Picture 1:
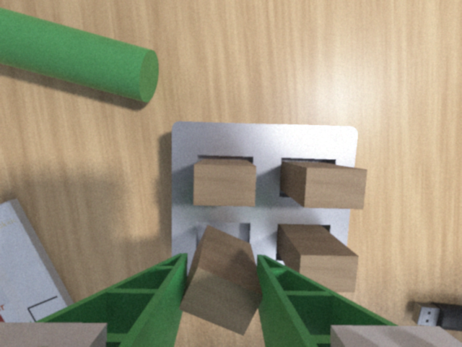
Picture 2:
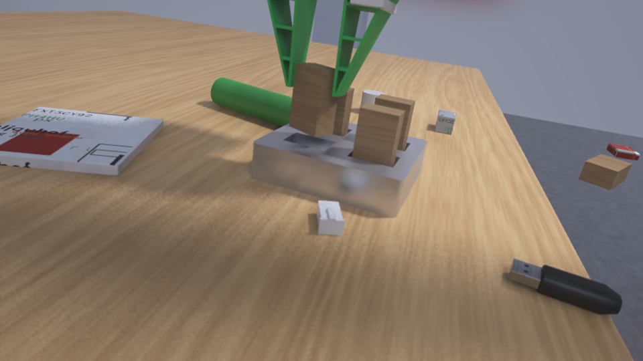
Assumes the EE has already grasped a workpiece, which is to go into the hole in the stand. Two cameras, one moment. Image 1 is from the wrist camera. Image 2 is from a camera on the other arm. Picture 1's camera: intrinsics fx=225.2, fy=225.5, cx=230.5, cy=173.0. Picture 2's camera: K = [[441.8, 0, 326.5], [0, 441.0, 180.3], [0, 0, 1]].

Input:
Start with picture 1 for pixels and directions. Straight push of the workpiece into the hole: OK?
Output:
No. Twist the workpiece 23° anticlockwise, as seen from its tail end. Then slide it straight in.

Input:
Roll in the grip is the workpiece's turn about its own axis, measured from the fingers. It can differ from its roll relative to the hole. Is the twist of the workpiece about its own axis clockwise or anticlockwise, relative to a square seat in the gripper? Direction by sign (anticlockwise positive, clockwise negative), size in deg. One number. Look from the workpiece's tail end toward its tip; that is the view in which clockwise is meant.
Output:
-23
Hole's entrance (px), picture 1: [223, 241]
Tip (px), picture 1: [222, 247]
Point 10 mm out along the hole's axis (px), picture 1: [222, 250]
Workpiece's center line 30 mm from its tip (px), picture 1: [221, 287]
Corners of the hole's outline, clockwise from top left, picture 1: [196, 221], [250, 223], [249, 260], [195, 259]
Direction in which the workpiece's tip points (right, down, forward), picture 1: [-0.02, -0.12, 0.99]
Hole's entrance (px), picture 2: [309, 141]
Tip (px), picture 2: [310, 130]
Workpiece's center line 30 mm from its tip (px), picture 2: [316, 80]
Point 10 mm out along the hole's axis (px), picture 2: [311, 125]
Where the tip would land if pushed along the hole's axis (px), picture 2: [309, 141]
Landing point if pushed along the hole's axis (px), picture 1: [222, 241]
